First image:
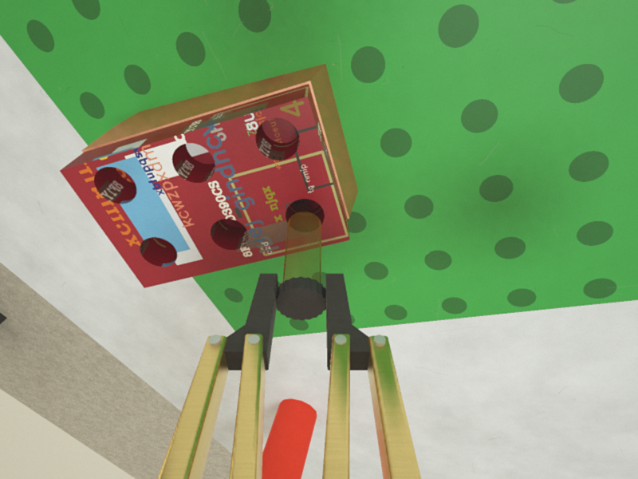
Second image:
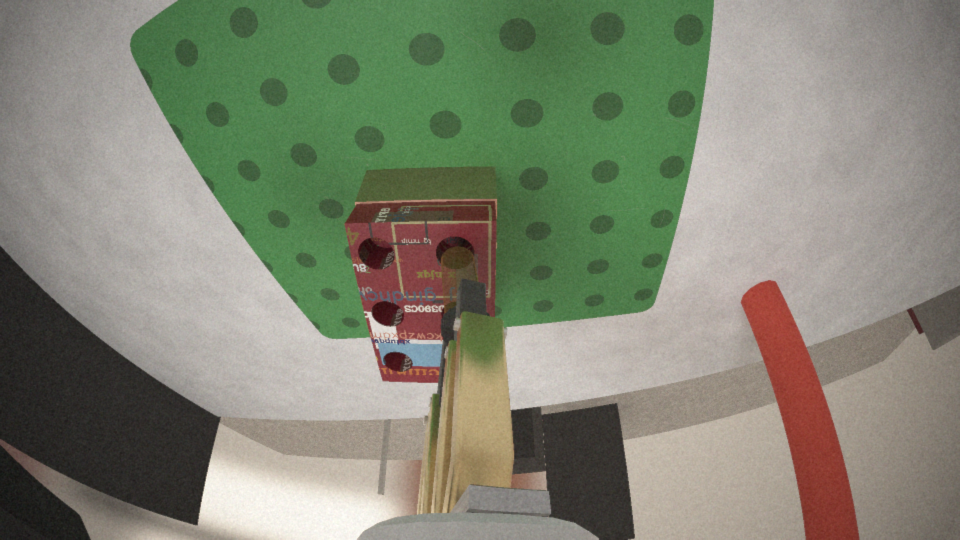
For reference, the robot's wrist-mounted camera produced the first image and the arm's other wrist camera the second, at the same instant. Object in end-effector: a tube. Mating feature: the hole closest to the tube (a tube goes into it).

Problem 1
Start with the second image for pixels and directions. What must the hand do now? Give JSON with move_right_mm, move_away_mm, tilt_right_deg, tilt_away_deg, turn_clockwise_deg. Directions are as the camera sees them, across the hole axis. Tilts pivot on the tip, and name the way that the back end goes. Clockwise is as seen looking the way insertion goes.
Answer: {"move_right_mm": -1.6, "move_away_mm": -0.4, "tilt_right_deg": -7, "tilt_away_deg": -1, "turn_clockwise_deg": 0}
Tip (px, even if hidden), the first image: [304, 223]
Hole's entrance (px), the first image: [304, 216]
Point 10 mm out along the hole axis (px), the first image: [304, 225]
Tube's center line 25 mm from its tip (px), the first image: [303, 253]
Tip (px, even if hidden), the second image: [457, 259]
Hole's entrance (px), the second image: [455, 253]
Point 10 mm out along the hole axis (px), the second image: [454, 262]
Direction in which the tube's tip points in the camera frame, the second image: [-0.12, -0.59, 0.80]
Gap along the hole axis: 6.0 mm
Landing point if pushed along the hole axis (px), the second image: [457, 254]
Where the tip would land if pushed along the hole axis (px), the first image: [304, 218]
